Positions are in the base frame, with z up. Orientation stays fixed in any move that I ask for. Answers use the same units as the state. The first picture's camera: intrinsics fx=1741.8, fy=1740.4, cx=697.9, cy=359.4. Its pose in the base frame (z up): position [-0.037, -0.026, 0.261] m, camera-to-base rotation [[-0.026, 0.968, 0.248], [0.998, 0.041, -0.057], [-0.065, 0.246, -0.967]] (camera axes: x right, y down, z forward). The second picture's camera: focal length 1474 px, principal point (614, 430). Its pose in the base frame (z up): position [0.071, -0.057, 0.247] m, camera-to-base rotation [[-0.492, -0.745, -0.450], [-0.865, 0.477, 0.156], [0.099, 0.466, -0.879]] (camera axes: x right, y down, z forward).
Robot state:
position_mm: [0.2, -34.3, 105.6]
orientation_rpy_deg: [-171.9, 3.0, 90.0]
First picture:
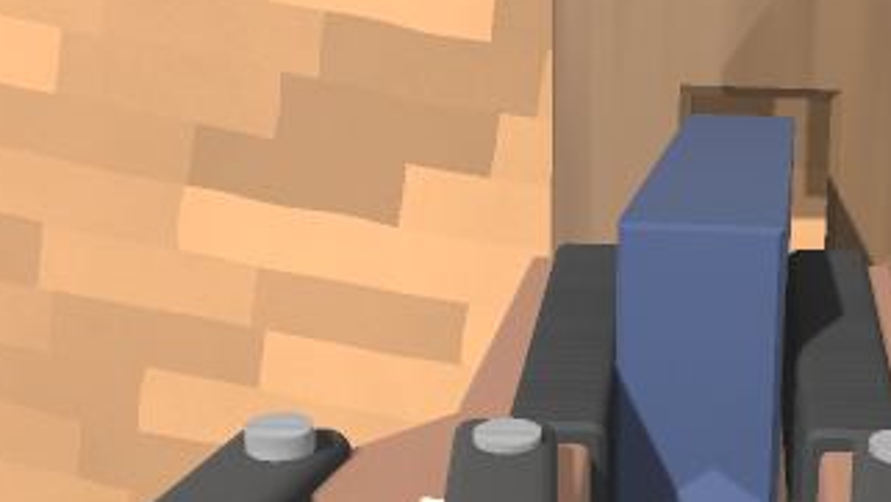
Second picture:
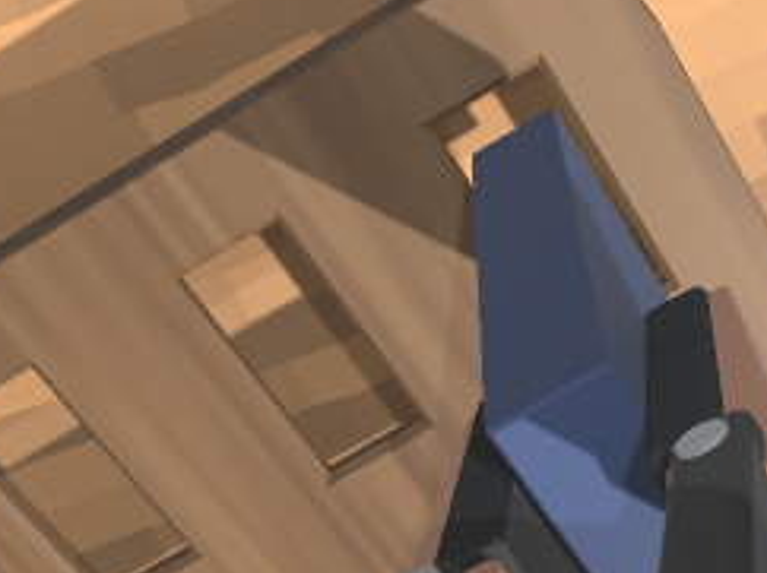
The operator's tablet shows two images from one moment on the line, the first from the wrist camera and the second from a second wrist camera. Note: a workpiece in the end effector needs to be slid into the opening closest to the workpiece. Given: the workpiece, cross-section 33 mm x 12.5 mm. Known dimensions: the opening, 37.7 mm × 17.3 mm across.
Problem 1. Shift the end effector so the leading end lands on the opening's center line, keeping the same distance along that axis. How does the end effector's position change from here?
[1.2, 1.9, 0.0]

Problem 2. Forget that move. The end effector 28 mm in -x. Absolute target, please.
[-27.8, -34.3, 105.6]

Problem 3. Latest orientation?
[-171.9, 3.0, 90.0]
